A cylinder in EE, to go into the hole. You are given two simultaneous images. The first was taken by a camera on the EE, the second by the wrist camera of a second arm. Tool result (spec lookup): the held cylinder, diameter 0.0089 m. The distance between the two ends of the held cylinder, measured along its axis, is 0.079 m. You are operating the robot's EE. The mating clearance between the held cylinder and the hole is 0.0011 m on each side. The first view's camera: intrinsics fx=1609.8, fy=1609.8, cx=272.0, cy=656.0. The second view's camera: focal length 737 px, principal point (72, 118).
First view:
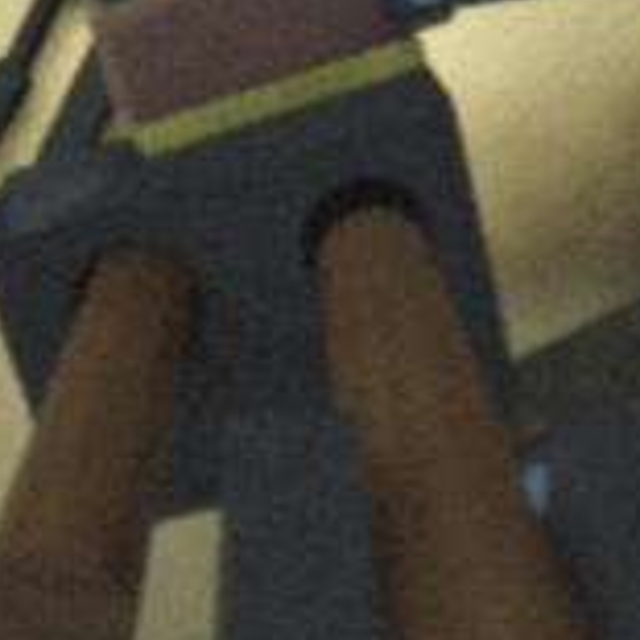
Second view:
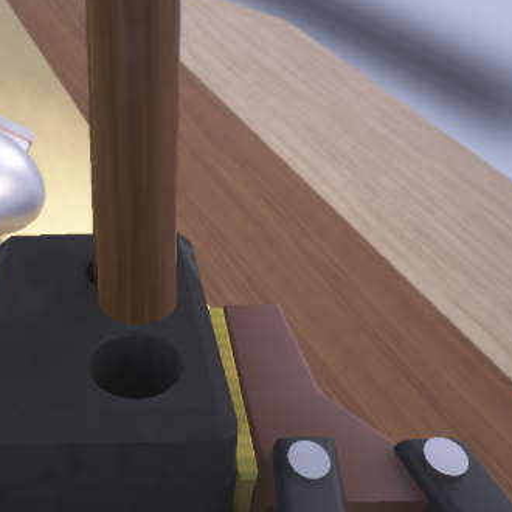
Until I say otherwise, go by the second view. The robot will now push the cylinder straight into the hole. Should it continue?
Yes. It's lined up and straight, so push it straight in.
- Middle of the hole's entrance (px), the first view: (367, 245)
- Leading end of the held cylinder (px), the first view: (374, 267)
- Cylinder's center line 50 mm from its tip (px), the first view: (436, 503)
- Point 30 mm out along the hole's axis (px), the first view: (391, 347)
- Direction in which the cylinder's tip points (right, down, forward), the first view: [-0.01, -0.45, 0.89]
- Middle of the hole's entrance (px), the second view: (133, 363)
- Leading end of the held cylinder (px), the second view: (136, 299)
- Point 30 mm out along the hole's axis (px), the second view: (131, 135)
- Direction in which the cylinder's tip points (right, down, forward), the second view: [0.04, 0.92, 0.38]
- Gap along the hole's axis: 9.3 mm
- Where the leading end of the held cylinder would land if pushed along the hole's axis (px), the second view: (137, 363)
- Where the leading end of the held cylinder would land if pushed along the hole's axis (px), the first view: (367, 240)
